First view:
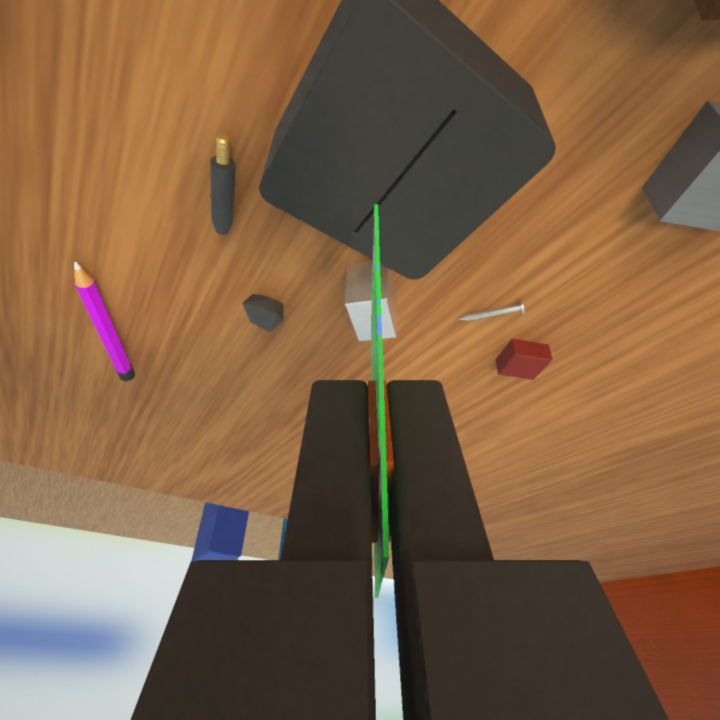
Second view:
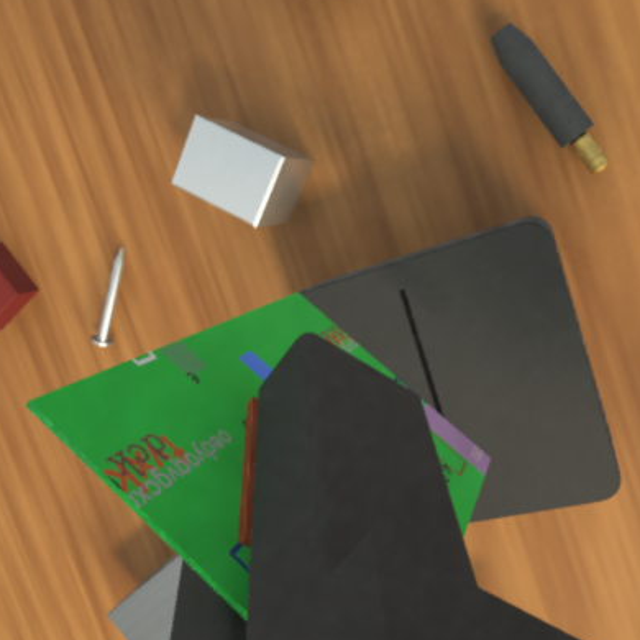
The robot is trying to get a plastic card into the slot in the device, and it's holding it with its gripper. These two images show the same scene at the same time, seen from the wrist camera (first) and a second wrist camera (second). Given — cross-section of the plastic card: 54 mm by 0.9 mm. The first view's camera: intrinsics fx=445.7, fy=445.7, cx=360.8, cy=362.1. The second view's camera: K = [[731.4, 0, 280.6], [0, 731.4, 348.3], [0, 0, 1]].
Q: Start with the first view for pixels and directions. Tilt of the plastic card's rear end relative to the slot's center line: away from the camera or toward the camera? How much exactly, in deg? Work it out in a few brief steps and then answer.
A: Leading end at (373, 277)
50 mm back along its center line: (376, 423)
If it were straight, that would be at (369, 420)
The difference has a component of 2.8 px away from the camera
At about 1.89 px/mm, that's 2.8 / 1.89 = 1.5 mm
Its rear end leans asin(1.5 / 50) = 2° that way, so its leading end points toward the camera
=> 2 degrees away

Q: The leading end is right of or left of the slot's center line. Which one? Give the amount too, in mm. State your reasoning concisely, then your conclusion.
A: Leading end at (373, 277), slot at (398, 179)
Gap along the axis ≈ 35.8 mm
Pushed straight in, it lands at (375, 206)
Its miss has a component of 22.7 px left
Scale that way ≈ 2.88 px/mm
Offset = 22.7 / 2.88 = 7.9 mm
=> 7.9 mm left

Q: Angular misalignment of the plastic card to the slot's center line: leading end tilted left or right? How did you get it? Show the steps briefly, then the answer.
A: Leading end at (373, 277)
50 mm back along its center line: (376, 423)
If it were straight, that would be at (369, 420)
The difference has a component of 7.4 px right
At about 4.03 px/mm, that's 7.4 / 4.03 = 1.8 mm
Its rear end leans asin(1.8 / 50) = 2° that way, so its leading end points left
=> Left

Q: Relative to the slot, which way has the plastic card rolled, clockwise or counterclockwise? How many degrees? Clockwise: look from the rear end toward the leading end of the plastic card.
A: 34 degrees counterclockwise

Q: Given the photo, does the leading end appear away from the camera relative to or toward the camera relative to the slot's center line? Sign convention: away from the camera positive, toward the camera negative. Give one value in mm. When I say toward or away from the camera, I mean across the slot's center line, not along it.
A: +10.4
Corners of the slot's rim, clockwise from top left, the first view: (451, 112), (454, 115), (357, 232), (354, 230)
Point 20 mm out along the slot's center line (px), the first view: (399, 217)
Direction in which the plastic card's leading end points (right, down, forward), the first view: [0.00, -0.83, 0.55]
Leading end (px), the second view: (390, 374)
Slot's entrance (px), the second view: (432, 389)
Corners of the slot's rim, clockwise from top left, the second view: (400, 294), (404, 292), (463, 481), (458, 482)
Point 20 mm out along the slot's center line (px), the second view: (419, 410)
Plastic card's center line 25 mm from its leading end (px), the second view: (357, 407)
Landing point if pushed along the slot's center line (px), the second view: (418, 341)

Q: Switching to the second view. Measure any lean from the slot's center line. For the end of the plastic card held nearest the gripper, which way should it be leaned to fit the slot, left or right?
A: right

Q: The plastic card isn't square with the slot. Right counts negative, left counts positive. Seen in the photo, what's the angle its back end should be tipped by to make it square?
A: -3°

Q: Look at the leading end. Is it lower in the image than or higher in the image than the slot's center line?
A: Higher
